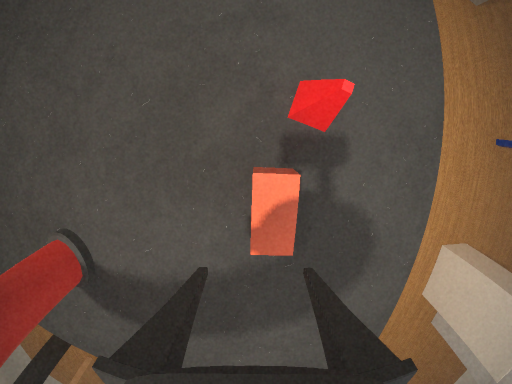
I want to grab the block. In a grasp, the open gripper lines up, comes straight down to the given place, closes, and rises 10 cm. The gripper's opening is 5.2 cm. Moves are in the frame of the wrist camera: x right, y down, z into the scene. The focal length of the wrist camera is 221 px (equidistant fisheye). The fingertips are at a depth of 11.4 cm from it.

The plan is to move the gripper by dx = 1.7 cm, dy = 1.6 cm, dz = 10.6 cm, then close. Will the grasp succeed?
No.
